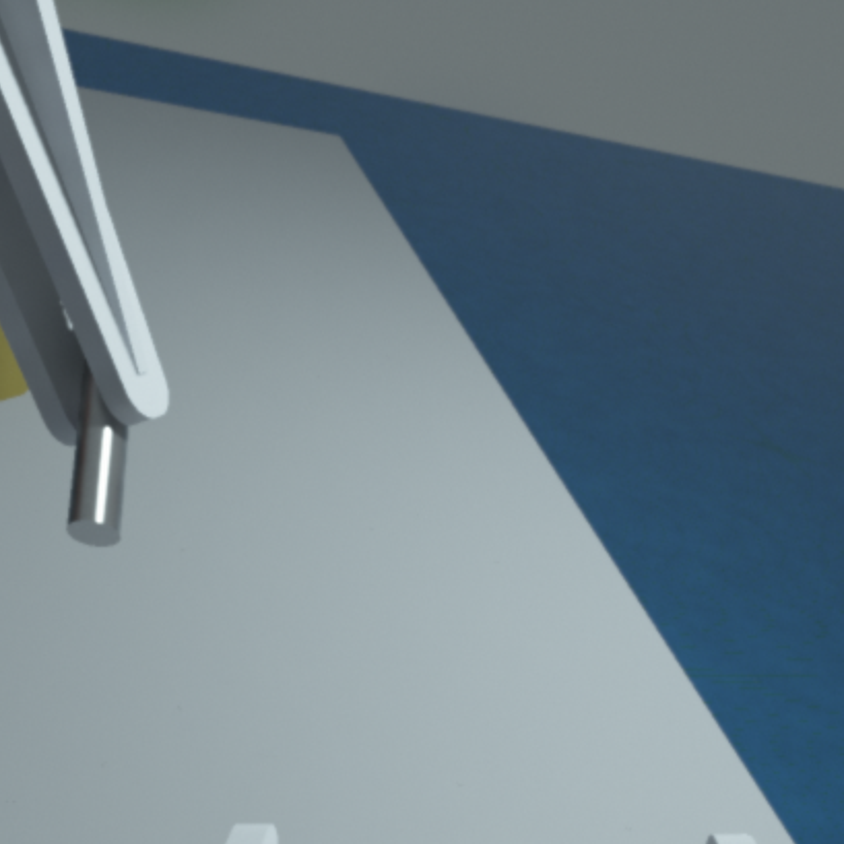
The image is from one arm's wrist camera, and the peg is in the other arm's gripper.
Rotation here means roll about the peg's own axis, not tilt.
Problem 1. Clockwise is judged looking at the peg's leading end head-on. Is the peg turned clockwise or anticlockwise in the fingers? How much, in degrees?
18° clockwise
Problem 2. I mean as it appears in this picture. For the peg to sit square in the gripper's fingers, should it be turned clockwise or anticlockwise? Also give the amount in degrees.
18° anticlockwise
